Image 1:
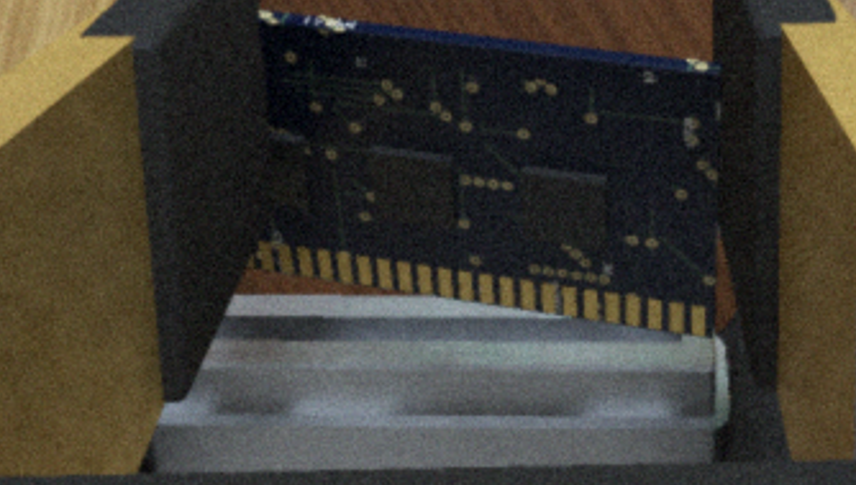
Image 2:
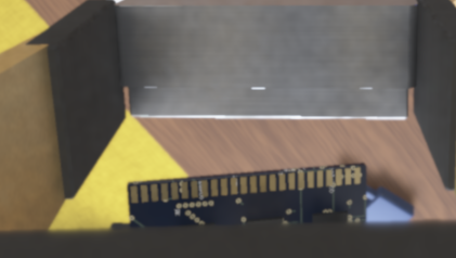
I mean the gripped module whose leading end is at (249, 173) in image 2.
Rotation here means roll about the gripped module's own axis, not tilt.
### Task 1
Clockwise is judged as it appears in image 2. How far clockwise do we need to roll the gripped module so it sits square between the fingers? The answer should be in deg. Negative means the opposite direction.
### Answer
14

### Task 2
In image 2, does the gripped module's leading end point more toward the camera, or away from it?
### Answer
Toward

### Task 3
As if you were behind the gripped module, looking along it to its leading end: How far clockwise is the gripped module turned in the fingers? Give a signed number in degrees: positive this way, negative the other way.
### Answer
14

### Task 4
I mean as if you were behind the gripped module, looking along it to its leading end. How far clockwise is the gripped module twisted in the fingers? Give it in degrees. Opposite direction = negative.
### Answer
14

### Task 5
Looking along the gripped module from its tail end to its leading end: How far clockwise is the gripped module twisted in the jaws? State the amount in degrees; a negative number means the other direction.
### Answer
14
